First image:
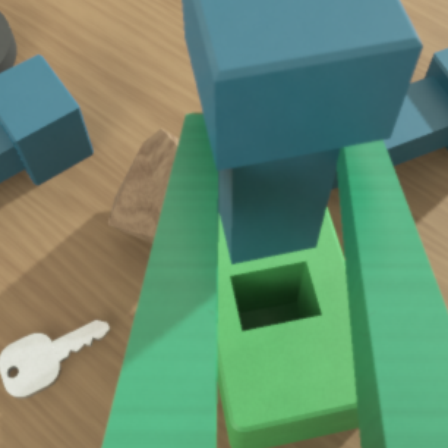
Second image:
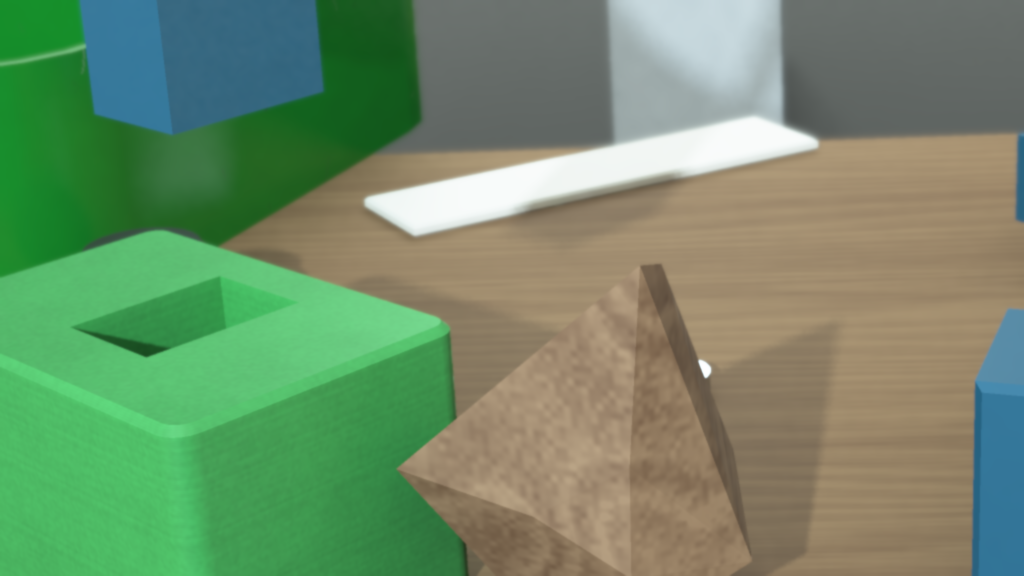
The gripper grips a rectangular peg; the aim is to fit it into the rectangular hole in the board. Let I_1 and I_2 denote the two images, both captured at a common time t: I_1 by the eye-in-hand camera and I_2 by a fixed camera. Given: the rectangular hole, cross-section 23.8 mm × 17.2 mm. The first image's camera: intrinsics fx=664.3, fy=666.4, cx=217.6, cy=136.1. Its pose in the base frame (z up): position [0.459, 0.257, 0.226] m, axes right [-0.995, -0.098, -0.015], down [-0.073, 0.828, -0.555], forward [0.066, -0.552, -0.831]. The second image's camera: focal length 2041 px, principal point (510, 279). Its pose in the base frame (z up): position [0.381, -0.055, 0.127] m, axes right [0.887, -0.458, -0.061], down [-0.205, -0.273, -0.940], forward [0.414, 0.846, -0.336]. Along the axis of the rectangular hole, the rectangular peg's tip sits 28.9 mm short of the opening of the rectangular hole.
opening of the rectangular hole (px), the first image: (275, 295)
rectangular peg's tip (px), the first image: (266, 228)
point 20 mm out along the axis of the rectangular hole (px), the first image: (279, 268)
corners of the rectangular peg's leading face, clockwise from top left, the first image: (218, 210), (299, 194), (316, 247), (231, 264)
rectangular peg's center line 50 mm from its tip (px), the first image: (278, 118)
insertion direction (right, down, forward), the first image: [0.01, 0.56, 0.83]
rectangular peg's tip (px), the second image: (210, 102)
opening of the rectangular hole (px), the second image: (185, 314)
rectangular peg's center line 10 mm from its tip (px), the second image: (200, 22)
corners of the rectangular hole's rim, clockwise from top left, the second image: (69, 327), (220, 276), (299, 302), (146, 357)
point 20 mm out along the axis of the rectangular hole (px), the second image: (166, 165)
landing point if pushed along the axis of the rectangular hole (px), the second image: (235, 323)
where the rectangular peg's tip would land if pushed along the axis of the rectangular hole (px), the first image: (262, 271)
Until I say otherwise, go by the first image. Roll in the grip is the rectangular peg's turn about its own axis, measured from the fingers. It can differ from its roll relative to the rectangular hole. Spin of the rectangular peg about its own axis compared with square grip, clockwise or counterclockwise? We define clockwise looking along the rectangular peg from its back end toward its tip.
counterclockwise
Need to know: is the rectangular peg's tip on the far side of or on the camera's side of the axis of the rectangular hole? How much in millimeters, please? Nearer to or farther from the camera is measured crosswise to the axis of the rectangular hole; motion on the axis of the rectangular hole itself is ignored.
far side, 6.9 mm
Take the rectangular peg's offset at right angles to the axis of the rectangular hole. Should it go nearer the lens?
Yes
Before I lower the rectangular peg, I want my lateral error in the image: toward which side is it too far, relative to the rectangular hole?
The left.
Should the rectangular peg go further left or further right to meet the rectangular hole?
right
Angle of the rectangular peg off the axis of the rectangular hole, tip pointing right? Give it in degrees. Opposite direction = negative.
0.0
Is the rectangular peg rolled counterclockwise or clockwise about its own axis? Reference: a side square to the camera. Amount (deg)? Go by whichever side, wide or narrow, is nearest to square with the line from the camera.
counterclockwise, 19.5°
